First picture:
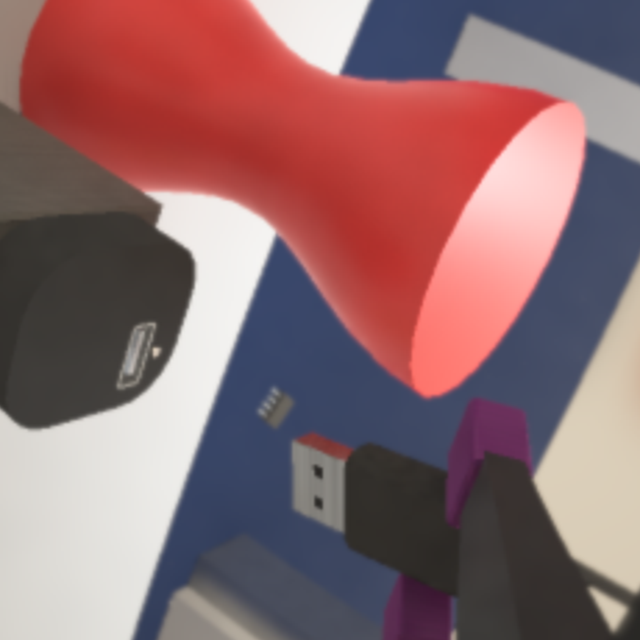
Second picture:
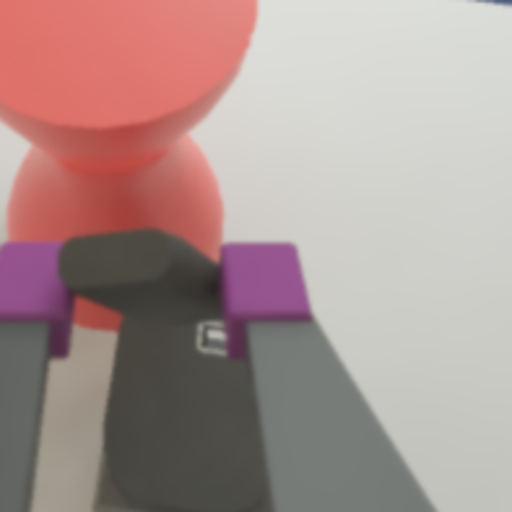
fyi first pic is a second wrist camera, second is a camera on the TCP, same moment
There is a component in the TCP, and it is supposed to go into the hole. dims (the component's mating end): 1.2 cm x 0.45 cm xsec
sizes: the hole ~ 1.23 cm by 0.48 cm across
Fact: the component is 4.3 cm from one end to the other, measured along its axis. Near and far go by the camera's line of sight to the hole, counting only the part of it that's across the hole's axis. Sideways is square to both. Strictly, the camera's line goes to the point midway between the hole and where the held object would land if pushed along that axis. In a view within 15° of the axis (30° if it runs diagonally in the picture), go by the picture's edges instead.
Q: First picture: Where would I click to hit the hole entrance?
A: (136, 355)
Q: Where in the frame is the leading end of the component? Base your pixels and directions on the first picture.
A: (302, 471)
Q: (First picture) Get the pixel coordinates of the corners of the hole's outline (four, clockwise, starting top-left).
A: (136, 328), (153, 325), (136, 381), (119, 385)
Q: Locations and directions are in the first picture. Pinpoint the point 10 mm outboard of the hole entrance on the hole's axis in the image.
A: (173, 382)
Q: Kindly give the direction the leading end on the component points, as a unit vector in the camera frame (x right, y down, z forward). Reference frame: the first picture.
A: [-0.79, -0.15, 0.59]
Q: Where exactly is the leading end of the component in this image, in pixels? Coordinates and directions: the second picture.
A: (205, 308)
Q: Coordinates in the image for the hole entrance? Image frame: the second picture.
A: (231, 340)
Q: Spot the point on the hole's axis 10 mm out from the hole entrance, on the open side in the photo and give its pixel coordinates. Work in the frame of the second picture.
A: (234, 323)
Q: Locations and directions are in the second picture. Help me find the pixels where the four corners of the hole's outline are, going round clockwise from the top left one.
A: (202, 323), (261, 332), (260, 356), (200, 347)
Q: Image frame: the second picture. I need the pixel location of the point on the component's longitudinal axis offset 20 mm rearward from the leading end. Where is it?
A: (168, 288)
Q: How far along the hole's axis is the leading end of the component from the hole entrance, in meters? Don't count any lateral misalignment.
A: 0.045 m
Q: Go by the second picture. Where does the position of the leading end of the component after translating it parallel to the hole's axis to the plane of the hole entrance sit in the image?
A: (194, 386)
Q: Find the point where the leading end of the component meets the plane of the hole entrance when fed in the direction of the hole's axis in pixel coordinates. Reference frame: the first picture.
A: (107, 333)
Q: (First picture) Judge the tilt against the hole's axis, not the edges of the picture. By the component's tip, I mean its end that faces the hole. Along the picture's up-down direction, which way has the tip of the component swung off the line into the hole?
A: Downward
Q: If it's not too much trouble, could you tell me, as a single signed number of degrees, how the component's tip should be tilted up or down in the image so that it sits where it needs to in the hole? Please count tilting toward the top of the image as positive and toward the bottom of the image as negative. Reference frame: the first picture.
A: +7°
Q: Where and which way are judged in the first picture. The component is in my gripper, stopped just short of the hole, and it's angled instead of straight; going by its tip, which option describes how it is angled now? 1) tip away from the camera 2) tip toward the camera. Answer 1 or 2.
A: 1
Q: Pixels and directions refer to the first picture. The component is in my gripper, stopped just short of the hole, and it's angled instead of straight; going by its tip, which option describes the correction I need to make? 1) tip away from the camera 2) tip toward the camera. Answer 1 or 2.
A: 2
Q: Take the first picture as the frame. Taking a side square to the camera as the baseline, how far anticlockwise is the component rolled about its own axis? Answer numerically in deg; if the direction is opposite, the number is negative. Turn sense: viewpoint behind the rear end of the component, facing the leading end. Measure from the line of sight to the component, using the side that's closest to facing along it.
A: 35
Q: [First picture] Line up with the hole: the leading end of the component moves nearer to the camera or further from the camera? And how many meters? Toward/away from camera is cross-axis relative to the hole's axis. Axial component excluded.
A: Further, 0.012 m
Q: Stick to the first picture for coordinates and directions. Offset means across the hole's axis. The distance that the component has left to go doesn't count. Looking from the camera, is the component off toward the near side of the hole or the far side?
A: Near side
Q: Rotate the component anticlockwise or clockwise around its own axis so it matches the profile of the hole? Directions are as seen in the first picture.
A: Clockwise
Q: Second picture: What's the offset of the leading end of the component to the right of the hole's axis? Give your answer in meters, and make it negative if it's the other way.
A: -0.006
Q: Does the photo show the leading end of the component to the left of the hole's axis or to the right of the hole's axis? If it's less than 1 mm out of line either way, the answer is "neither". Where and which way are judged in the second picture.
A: Left
